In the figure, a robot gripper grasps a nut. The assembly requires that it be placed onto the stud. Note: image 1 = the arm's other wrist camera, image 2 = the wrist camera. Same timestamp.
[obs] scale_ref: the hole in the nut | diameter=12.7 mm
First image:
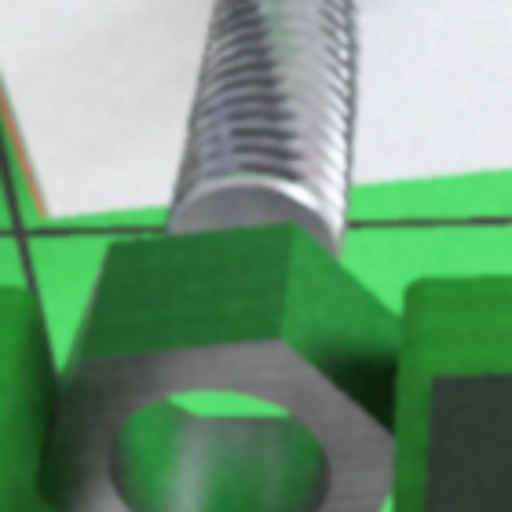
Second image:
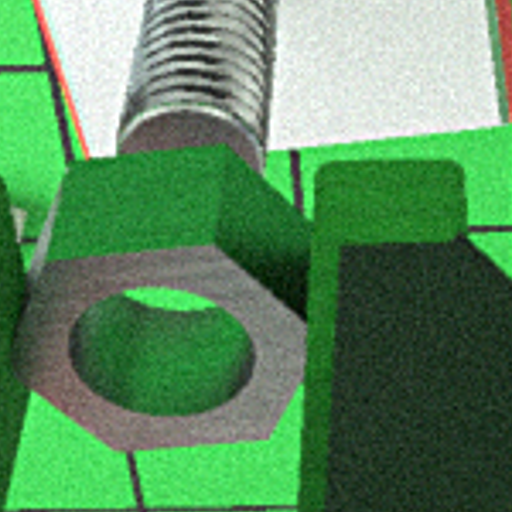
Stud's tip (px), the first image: (253, 250)
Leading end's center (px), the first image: (238, 348)
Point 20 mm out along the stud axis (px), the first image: (217, 480)
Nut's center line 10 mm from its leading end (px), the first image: (219, 470)
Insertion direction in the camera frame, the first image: [0.03, -0.60, 0.80]
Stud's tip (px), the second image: (189, 164)
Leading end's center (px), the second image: (177, 248)
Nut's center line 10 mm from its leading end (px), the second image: (162, 352)
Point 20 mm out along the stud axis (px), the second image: (161, 360)
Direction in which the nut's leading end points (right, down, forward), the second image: [0.03, -0.60, 0.80]
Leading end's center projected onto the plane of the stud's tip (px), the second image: (189, 164)
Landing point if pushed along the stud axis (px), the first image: (253, 250)
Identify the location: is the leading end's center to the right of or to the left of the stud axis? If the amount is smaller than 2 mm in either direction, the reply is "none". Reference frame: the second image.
none
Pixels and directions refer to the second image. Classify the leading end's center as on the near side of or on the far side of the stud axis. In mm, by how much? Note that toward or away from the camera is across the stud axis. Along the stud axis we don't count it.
0.0 mm
